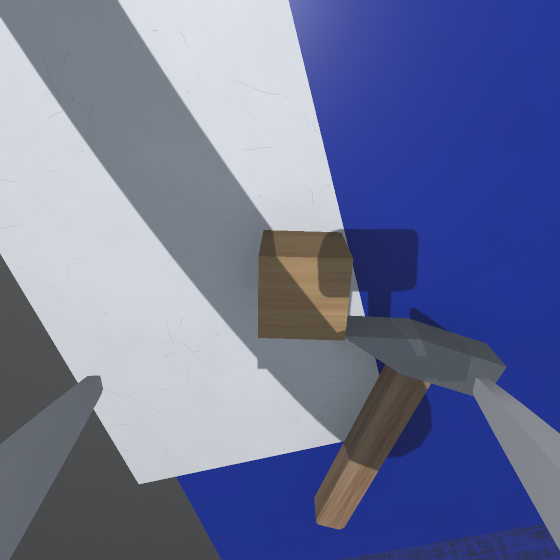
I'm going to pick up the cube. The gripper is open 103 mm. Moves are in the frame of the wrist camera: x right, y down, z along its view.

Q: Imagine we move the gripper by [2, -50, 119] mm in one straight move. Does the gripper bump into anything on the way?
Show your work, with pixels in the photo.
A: Path of the gripper's tip: [286, 383] to [286, 242]
Height above the table: 172 mm to 43 mm
Nothing is in the way.
Answer: No

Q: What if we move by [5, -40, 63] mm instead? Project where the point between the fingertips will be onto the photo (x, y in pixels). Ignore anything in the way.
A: [296, 254]
